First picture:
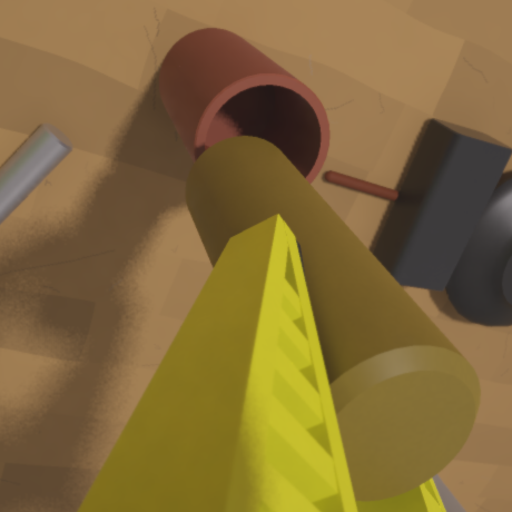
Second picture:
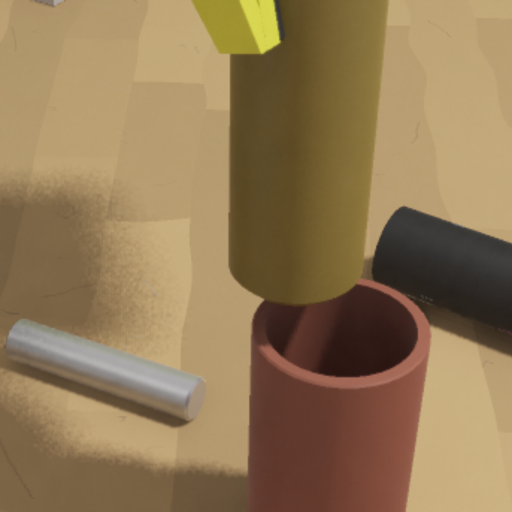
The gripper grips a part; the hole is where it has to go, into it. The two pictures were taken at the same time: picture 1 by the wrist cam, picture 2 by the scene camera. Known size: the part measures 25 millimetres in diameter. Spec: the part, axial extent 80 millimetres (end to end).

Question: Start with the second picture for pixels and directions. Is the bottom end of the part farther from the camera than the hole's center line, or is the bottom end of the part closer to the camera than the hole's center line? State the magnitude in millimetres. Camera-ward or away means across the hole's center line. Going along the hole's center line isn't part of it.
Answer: farther, 5 mm

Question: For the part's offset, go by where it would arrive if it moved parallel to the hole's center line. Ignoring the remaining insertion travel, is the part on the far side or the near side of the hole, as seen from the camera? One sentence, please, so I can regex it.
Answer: It is on the far side.
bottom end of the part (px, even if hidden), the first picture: [238, 186]
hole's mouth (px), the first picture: [264, 145]
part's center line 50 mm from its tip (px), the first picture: [313, 305]
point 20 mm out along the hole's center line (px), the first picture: [290, 176]
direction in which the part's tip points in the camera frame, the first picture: [-0.29, -0.48, 0.83]
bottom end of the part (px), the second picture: [295, 271]
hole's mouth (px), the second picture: [341, 327]
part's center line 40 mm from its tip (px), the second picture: [305, 73]
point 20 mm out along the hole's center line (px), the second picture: [348, 238]
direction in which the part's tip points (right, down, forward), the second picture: [-0.02, 0.77, 0.64]
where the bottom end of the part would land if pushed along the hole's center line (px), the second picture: [293, 308]
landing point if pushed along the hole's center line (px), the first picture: [229, 172]

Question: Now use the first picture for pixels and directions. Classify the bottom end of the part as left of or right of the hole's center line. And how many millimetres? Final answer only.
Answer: left, 9 mm

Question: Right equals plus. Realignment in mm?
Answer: 9 mm
